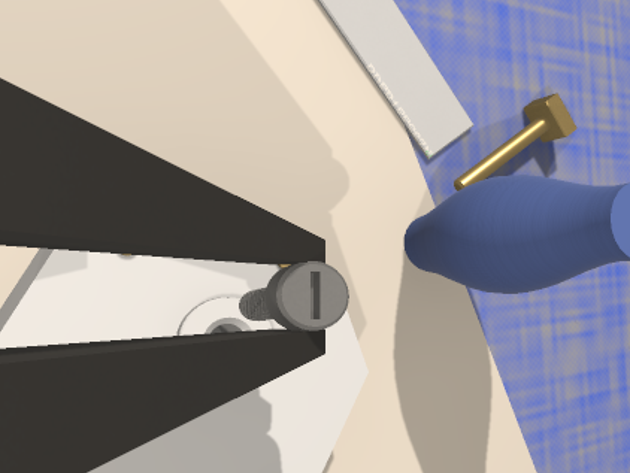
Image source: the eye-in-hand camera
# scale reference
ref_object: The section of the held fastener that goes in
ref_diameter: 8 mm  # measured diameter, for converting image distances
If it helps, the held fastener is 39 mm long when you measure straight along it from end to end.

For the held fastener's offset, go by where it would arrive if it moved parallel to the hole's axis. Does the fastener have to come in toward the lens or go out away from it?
in
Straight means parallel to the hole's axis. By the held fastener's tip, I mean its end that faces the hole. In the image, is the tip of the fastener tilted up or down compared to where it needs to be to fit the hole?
down
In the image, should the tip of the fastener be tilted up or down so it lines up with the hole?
up
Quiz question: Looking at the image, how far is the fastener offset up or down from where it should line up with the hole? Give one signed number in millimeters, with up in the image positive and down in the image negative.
+9 mm
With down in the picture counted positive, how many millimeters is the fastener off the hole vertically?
-9 mm
